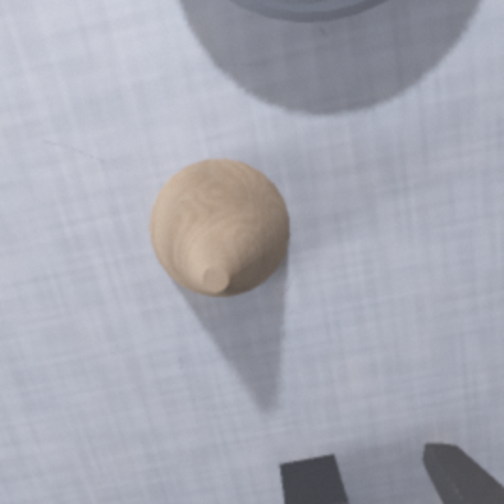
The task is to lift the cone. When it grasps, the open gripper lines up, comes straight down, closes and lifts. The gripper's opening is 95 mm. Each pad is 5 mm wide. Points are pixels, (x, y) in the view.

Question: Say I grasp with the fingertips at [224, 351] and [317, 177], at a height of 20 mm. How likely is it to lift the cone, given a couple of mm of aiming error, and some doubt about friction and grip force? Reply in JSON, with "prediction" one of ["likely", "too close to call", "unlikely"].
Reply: {"prediction": "unlikely"}
